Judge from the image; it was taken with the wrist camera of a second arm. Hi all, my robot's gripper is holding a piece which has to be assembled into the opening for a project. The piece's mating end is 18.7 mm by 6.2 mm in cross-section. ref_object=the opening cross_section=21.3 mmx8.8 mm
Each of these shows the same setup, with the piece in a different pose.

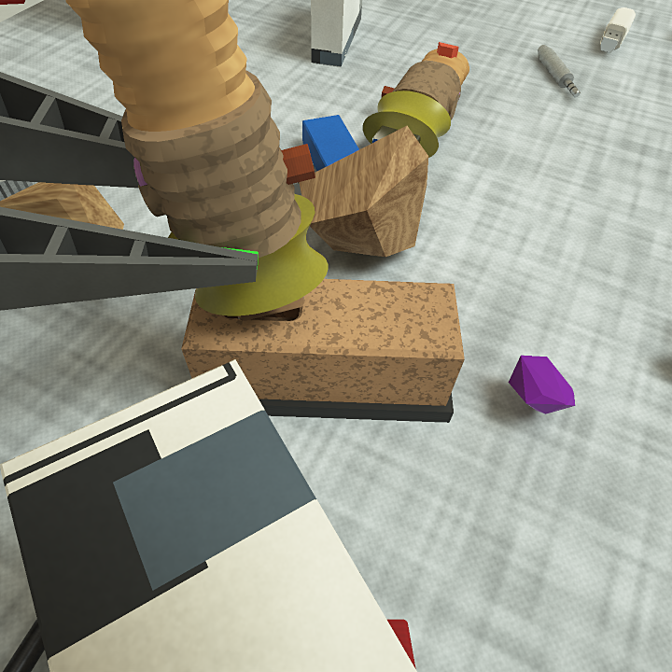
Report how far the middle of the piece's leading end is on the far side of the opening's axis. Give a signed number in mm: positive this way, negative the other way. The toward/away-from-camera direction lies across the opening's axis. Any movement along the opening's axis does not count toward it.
-2.1
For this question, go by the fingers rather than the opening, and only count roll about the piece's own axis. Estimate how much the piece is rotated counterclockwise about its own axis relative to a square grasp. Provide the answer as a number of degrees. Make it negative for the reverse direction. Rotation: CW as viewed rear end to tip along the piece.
12
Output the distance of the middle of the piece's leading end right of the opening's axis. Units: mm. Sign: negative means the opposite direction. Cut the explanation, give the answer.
2.7
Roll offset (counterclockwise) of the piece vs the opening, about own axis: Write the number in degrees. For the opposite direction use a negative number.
12
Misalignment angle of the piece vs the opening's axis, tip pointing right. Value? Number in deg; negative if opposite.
10
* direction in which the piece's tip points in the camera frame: [0.16, 0.57, 0.81]
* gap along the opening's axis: 1.8 mm

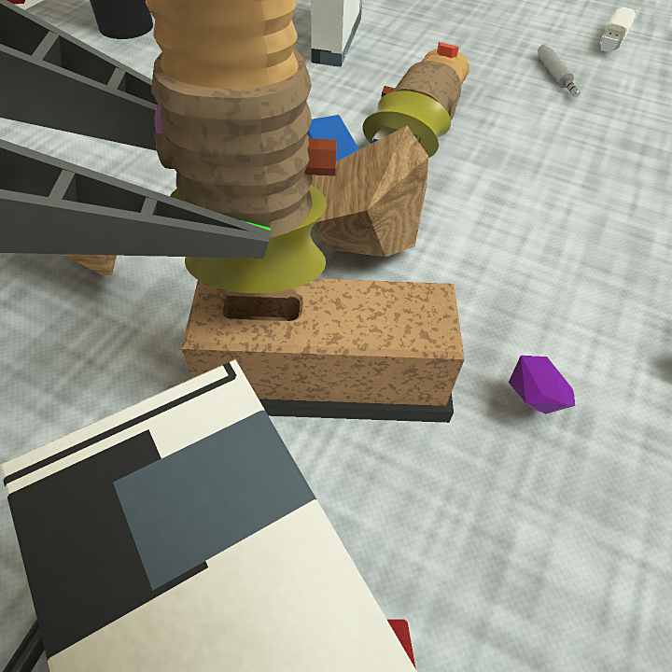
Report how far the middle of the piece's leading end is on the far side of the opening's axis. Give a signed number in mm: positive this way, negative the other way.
0.0
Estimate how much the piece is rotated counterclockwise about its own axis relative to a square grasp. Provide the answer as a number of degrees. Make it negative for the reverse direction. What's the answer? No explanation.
0
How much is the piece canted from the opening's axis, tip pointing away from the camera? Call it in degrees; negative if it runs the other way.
0
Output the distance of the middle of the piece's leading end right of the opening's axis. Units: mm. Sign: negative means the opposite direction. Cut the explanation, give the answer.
0.0
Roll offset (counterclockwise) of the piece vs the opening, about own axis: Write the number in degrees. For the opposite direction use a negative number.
0
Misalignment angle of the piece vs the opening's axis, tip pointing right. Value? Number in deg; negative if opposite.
0
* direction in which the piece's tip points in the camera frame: [-0.02, 0.58, 0.81]
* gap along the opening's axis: 7.0 mm

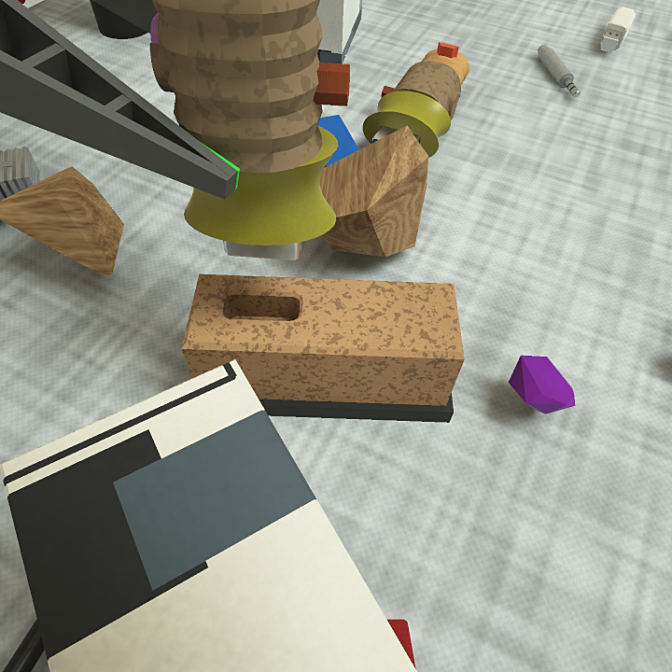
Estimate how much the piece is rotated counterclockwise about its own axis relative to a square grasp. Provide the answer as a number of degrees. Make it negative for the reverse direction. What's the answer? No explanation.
25
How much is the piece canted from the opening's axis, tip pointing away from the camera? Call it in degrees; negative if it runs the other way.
-4
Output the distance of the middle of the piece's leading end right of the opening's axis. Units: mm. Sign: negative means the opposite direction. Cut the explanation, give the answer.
2.4
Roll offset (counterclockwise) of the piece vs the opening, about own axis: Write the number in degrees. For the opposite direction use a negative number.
-4
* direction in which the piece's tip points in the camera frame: [-0.02, 0.64, 0.77]
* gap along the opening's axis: 20.9 mm

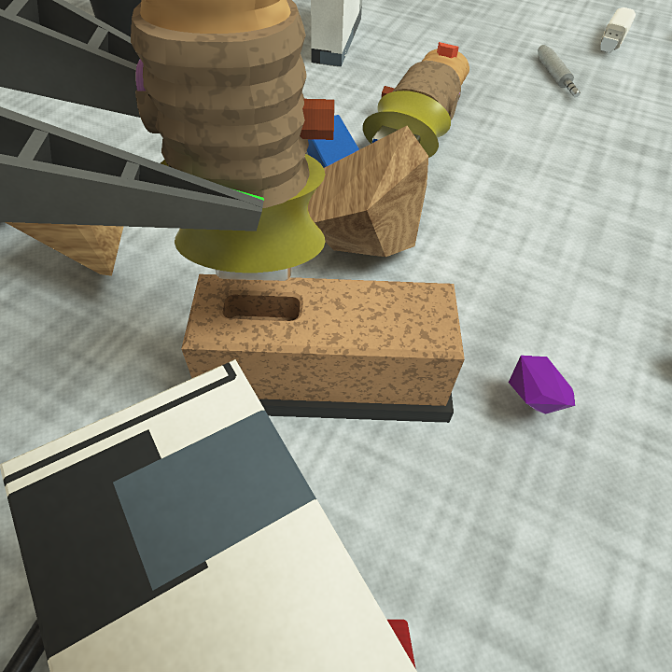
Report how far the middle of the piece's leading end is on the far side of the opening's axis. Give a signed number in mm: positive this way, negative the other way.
-2.3
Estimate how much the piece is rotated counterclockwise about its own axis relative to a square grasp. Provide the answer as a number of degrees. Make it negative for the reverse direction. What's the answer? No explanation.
0
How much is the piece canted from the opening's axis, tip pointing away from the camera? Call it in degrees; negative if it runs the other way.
-1
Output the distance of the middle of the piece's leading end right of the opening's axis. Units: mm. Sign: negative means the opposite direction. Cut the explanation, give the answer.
-0.5
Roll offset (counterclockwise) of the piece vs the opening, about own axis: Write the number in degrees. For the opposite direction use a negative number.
0
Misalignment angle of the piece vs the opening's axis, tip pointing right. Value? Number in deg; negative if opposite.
1
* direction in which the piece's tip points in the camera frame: [-0.01, 0.60, 0.80]
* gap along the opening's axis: 16.1 mm
